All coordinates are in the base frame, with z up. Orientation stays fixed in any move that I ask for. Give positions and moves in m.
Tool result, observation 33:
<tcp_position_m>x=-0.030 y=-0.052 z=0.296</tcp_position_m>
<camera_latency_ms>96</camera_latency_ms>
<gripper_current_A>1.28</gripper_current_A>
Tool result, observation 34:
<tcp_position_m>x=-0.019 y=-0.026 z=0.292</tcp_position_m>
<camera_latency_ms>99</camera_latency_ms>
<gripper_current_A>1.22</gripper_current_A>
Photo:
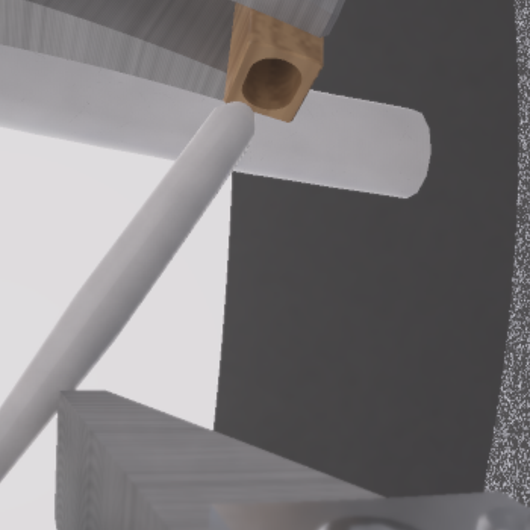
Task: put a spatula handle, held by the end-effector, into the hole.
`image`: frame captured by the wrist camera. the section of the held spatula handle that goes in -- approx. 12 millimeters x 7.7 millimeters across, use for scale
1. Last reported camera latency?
99 ms

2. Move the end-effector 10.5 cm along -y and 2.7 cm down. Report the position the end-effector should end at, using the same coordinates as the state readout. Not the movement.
x=-0.019 y=-0.131 z=0.265

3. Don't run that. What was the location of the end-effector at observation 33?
x=-0.030 y=-0.052 z=0.296
